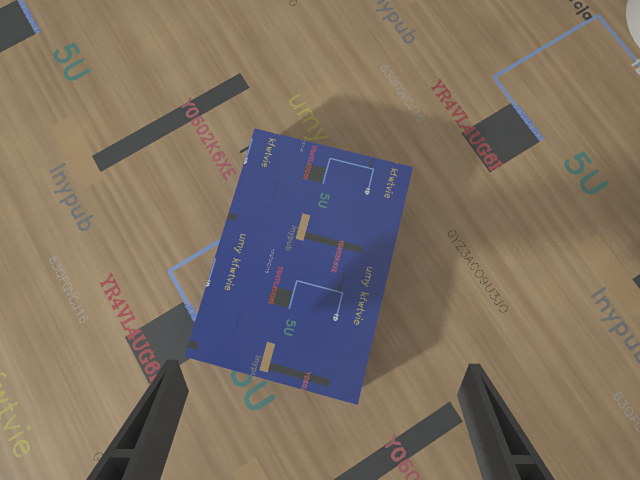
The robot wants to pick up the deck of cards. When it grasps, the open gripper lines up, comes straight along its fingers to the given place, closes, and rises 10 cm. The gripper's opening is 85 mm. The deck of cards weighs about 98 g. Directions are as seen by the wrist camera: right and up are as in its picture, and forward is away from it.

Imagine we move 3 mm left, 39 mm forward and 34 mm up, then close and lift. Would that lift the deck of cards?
No
